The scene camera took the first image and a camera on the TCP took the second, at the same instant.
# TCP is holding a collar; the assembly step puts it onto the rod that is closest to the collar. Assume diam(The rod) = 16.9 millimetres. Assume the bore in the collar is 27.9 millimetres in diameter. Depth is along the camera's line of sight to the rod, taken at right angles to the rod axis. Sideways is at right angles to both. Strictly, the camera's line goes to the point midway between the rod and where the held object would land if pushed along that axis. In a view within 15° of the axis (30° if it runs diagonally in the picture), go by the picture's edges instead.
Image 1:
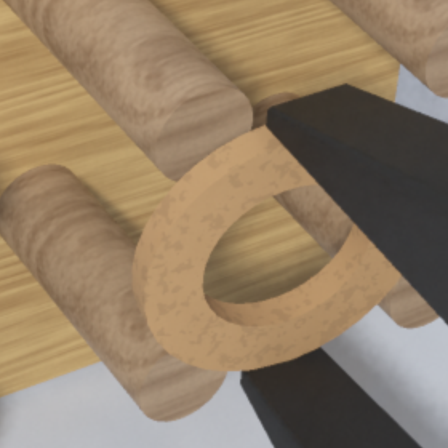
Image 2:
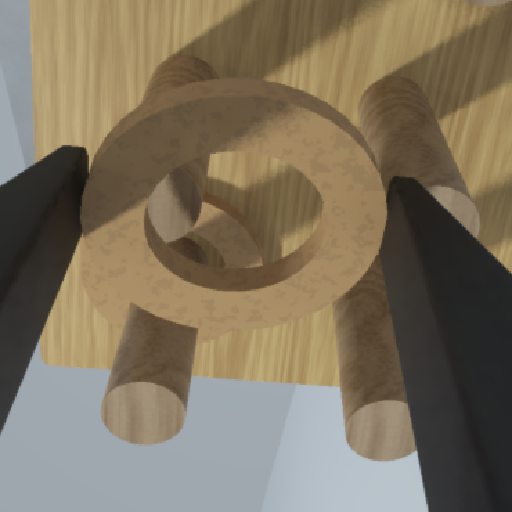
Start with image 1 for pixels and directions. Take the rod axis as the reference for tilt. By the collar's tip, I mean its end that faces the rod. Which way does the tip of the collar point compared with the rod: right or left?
Right

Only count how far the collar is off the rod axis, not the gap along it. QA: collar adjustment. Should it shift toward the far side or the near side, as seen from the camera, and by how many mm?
Near side, 15.9 mm

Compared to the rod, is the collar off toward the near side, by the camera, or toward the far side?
Toward the far side, 15.9 mm.
